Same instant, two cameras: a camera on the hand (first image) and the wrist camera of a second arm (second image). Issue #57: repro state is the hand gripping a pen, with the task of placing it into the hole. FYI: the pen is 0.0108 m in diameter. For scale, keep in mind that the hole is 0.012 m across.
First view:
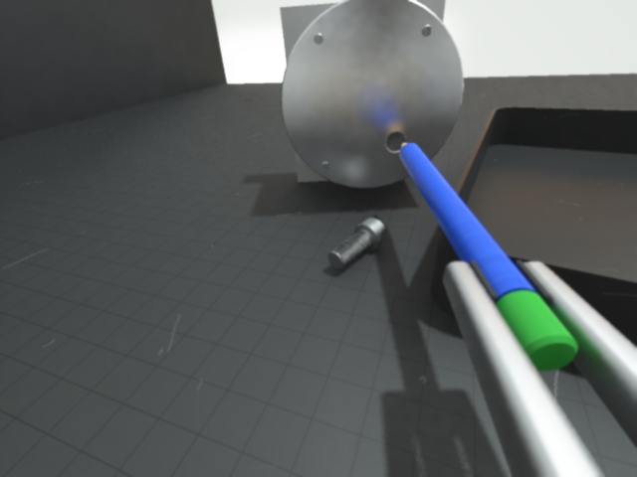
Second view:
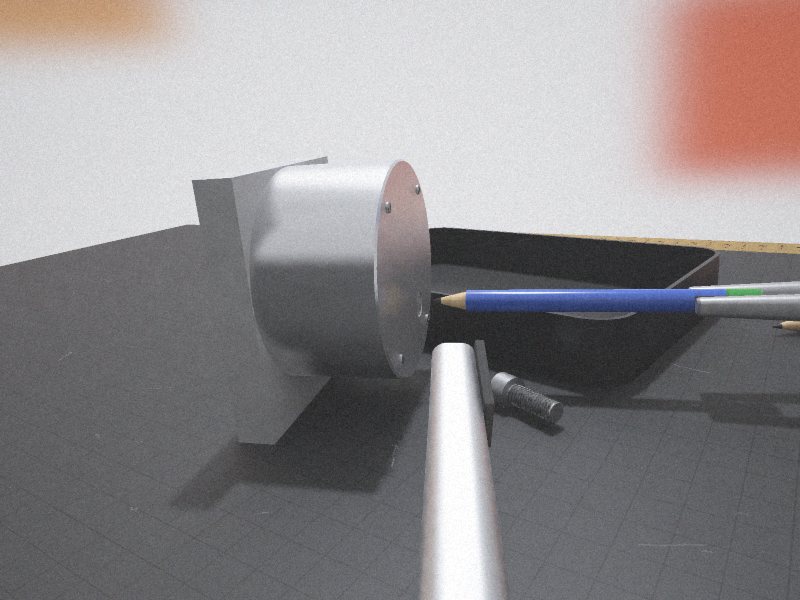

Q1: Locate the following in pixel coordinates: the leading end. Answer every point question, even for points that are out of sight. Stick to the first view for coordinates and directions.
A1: [402, 143]
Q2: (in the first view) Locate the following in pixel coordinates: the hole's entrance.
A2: [396, 142]
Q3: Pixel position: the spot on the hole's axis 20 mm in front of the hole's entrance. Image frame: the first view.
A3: [402, 152]
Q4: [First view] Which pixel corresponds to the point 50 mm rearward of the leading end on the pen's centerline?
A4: [424, 175]
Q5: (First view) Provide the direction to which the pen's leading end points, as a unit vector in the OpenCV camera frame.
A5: [0.02, -0.53, 0.85]
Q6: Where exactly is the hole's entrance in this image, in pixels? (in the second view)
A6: [419, 303]
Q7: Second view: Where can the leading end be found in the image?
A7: [433, 300]
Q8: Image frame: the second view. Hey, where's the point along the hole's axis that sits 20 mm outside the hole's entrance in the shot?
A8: [458, 303]
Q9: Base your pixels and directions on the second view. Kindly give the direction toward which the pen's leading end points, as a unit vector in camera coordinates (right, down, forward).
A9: [-0.96, 0.00, 0.27]
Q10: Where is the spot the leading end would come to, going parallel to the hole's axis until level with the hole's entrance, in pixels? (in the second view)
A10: [420, 300]
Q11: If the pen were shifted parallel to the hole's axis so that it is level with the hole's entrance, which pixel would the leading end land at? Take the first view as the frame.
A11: [400, 140]
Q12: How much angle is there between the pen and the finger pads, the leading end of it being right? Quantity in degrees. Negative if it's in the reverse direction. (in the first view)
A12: 0
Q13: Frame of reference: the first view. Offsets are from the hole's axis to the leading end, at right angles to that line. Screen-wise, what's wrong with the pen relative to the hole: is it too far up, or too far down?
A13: It's too far up on the screen.
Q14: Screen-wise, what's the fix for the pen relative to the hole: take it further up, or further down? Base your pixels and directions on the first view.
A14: Take it further down on the screen.
